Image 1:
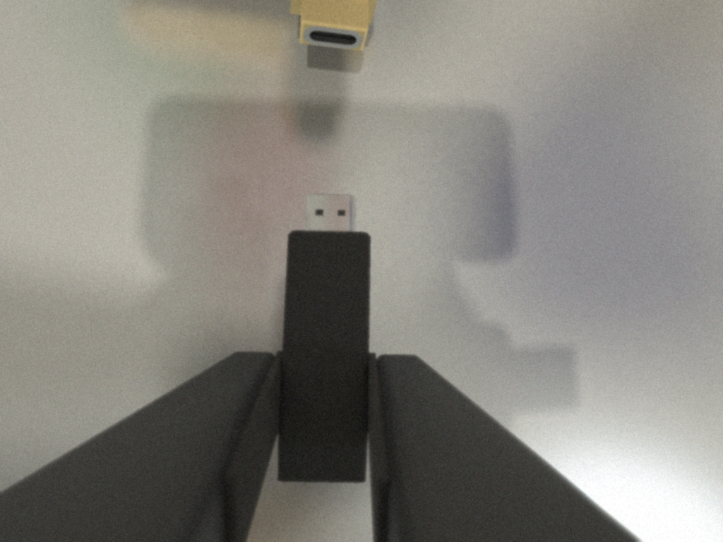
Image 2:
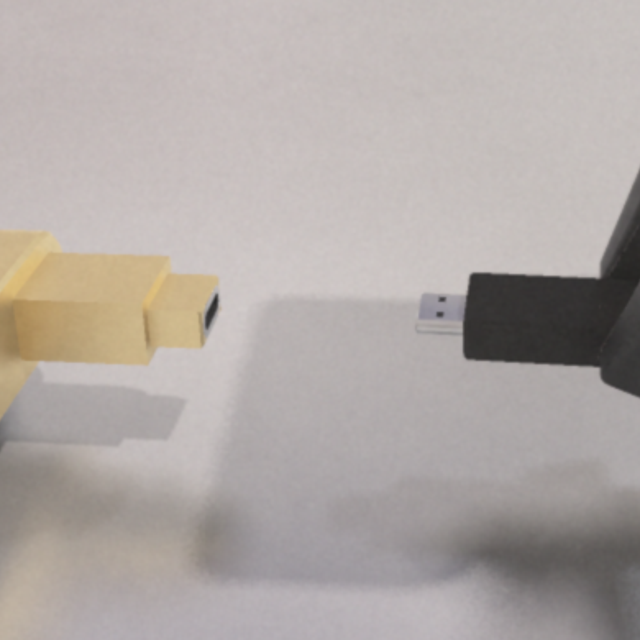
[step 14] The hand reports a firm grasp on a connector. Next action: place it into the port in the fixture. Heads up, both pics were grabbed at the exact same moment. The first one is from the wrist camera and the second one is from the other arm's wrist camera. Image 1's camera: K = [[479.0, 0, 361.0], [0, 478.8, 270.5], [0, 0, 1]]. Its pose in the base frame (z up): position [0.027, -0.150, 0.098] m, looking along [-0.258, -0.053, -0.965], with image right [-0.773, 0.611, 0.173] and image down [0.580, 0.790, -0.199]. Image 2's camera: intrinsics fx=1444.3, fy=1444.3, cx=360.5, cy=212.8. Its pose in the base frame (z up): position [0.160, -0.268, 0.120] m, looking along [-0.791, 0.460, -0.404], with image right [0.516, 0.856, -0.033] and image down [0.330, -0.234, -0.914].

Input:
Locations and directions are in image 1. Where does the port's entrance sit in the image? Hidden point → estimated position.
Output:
(333,37)

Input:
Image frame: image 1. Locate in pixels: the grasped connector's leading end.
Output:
(331,196)

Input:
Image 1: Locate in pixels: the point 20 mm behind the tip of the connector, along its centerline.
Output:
(327,314)

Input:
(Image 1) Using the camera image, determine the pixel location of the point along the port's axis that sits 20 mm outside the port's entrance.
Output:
(330,138)

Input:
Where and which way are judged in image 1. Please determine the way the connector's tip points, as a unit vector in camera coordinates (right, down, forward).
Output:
[0.02, -0.98, 0.19]

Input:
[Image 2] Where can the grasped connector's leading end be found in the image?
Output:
(418,312)

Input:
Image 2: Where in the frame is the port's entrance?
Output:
(211,311)

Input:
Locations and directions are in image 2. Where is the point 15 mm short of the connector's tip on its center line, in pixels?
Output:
(521,318)

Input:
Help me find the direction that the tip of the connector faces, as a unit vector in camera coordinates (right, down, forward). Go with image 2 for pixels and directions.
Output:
[-0.99, -0.04, 0.14]

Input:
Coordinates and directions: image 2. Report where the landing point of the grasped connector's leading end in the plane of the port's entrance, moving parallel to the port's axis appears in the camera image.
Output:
(211,305)

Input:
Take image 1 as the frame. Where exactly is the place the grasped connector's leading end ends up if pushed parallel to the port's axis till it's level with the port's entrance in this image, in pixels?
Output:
(335,35)

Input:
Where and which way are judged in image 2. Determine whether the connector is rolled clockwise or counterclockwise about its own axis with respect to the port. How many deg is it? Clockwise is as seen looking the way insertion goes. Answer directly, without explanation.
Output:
Counterclockwise, 9°

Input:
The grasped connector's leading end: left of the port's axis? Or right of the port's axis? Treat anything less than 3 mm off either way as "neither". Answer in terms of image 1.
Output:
neither
